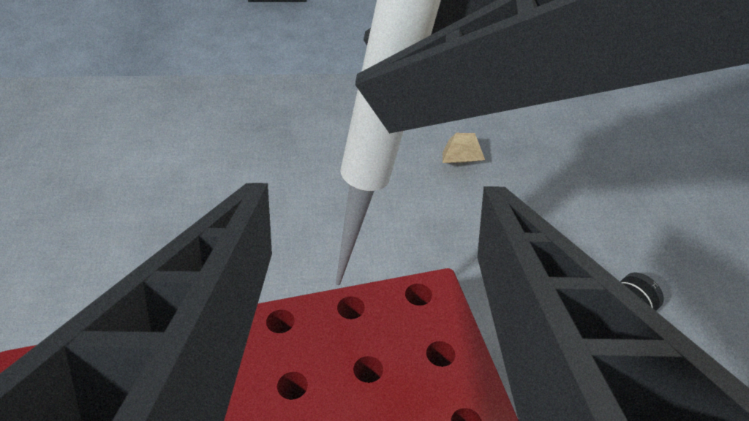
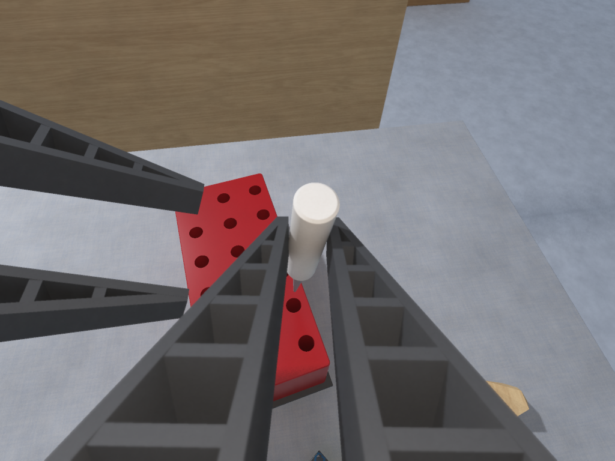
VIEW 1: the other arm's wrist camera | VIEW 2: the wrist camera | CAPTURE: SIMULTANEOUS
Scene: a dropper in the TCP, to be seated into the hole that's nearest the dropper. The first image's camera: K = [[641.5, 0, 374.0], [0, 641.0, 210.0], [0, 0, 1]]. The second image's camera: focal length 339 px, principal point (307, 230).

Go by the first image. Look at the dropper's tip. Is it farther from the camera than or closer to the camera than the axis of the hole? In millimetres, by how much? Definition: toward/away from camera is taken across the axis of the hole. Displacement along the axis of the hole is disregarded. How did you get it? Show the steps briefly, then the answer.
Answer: The first image: bottom at (338, 283), hole at (351, 307)
The second image: bottom at (294, 290), hole at (293, 305)
Let g be the gap along the axis, d the offset away from the first image's camera, and s the offset to the right in the first image
s ≈ -4.7 mm
In the first image it looks 8.5 mm out along the axis: 0.57 g + 0.82 d + 0.01 s = 8.5
In the second image it looks 1.4 mm across the axis (right is positive): 1.0 d + 0.02 s = 1.4
Solving: g = 12.8 mm, d = 1.5 mm
Answer: Farther, 1.5 mm
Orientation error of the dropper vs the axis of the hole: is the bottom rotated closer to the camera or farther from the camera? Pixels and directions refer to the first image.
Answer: Closer
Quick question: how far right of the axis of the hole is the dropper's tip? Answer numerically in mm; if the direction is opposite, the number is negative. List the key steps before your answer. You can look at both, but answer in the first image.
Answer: Bottom at (338, 283), hole at (351, 307)
Gap along the axis ≈ 12.9 mm
Pushed straight in, it lands at (338, 304)
Its miss has a component of 12.7 px left
Scale that way ≈ 2.7 px/mm
Offset = 12.7 / 2.7 = 4.7 mm
Answer: -4.7
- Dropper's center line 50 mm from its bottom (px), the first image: (364, 176)
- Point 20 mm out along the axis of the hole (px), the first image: (351, 274)
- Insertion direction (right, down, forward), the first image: [-0.03, 0.69, 0.72]
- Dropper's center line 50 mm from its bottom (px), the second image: (300, 266)
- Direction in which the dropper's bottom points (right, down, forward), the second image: [-0.09, 0.41, 0.91]
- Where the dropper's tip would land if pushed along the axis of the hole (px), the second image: (295, 298)
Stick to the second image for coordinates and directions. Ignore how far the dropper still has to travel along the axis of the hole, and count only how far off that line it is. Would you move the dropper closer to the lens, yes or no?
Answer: Yes
